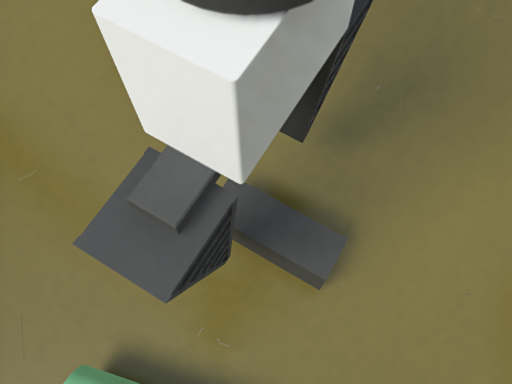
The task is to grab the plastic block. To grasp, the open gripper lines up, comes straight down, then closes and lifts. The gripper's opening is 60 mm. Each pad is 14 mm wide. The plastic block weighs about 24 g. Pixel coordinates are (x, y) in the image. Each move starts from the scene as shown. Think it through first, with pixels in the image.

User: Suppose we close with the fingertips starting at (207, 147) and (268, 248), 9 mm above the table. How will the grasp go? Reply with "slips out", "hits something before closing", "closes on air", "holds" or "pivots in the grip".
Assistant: Way in: a finger hits the plastic block at (262, 244).
Answer: hits something before closing

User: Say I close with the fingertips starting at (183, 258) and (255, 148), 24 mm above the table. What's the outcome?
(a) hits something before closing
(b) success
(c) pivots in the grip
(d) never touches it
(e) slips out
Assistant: Way in: clear.
Between the pads: nothing. They close 3 mm short of it.
Answer: d

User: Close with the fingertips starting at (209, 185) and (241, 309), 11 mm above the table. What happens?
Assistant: Way in: clear.
The fingers overlap it by 9 mm from their tips.
They meet a corner or a slope.
That's too steep for friction to hold.
Answer: It slips out as the fingers close.
